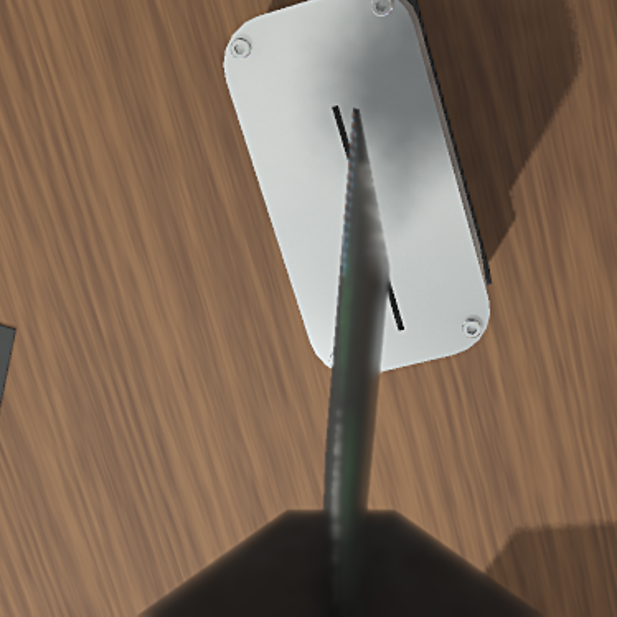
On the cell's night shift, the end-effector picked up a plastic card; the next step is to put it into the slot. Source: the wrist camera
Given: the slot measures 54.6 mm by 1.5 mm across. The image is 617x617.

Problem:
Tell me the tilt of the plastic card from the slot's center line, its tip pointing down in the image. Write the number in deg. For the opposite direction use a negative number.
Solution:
+1
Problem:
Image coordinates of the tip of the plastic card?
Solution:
[341, 283]
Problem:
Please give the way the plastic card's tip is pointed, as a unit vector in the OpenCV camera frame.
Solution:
[0.00, -0.22, 0.98]
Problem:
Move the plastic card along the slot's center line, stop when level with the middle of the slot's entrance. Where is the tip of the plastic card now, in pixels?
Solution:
[373, 192]
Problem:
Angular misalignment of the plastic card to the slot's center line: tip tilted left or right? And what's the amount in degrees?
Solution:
left, 6°
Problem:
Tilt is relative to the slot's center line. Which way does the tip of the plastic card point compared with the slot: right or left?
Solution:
Left
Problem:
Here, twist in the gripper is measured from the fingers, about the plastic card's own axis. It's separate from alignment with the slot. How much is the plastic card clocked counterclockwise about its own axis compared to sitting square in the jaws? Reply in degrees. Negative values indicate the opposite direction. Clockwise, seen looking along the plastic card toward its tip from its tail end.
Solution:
-4
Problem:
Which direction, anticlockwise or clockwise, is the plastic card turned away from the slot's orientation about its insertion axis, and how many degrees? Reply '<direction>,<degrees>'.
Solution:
clockwise,21
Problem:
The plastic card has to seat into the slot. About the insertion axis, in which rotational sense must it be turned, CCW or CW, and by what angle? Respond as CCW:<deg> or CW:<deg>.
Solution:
CCW:21
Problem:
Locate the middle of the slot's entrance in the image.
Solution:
[369, 221]
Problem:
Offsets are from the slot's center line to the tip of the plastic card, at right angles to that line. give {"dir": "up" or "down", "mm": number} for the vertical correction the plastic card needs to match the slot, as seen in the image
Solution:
{"dir": "down", "mm": 6.8}
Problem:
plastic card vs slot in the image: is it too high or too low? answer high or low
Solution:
high
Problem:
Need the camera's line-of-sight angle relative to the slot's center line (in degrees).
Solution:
15°
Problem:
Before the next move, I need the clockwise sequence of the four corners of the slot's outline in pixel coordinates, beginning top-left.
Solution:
[332, 110], [339, 108], [403, 326], [397, 327]
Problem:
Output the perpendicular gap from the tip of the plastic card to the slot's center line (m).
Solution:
0.0069 m
